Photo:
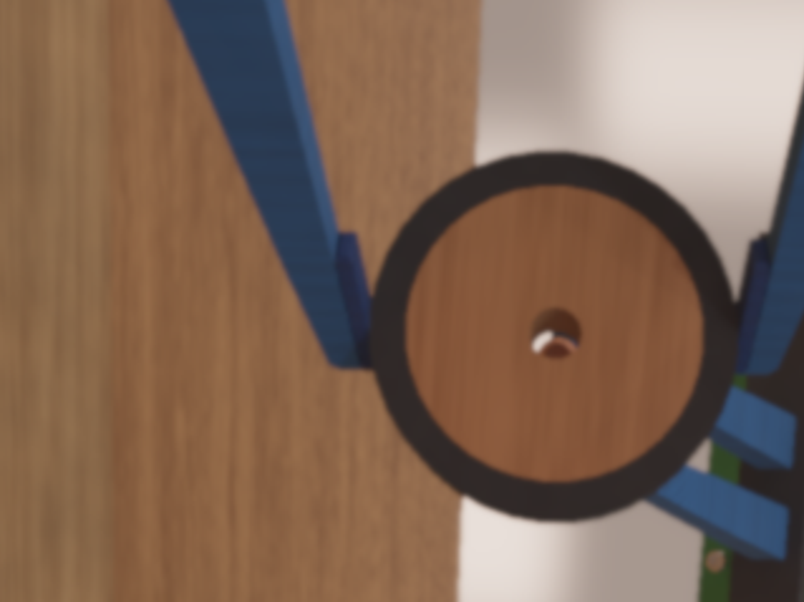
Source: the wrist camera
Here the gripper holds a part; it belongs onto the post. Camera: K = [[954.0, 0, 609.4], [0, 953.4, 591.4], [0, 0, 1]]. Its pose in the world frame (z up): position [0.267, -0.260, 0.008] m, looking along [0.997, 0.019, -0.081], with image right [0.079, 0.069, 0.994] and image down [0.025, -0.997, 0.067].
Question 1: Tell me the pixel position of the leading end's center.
[555, 355]

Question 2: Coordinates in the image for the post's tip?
[557, 356]

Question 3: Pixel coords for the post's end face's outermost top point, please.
[557, 342]

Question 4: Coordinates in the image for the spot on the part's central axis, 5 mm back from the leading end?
[555, 344]

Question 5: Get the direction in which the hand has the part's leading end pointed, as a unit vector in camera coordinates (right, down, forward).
[-0.05, 0.02, 1.00]

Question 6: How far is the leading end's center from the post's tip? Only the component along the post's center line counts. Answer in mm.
Can't tell exactly from nearly end-on: roughly 0 to 3 mm. A look from the side would help.

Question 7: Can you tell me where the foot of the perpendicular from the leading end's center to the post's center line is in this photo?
[557, 356]

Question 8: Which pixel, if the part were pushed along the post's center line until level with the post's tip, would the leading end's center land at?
[555, 356]

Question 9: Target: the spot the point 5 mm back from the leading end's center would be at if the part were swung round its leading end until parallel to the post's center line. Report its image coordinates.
[555, 344]

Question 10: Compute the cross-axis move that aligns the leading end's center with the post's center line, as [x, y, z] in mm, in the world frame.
[0.0, -0.1, 0.2]

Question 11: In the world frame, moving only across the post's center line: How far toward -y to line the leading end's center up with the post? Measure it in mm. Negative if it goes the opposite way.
0.1

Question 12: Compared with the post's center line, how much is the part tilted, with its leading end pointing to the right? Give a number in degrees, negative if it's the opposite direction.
0

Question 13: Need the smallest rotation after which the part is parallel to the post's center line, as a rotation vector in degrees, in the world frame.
[0, 0, 0]

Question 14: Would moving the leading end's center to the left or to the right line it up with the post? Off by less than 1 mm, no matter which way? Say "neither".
neither
